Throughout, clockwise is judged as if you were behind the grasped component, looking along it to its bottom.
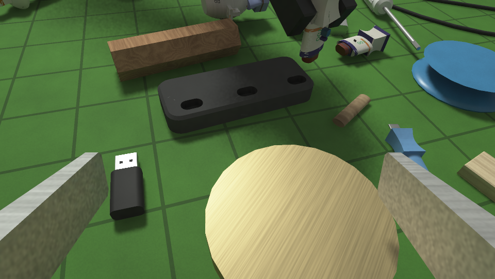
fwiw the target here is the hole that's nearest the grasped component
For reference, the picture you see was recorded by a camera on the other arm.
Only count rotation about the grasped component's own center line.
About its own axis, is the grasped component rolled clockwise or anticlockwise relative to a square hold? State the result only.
anticlockwise
